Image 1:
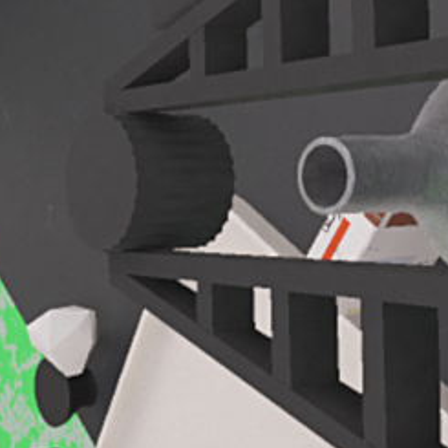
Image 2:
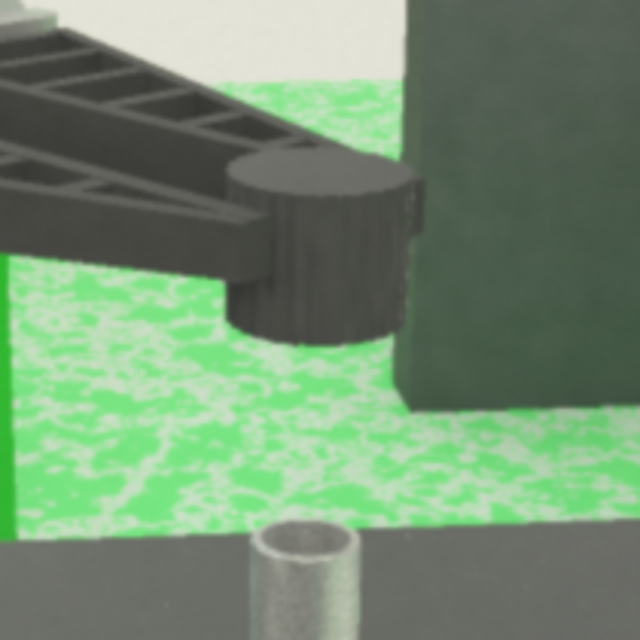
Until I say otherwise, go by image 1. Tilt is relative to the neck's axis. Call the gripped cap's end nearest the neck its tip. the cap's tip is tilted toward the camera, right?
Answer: yes
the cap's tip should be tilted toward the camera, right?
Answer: no
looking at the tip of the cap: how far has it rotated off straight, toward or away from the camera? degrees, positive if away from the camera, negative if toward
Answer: -2°
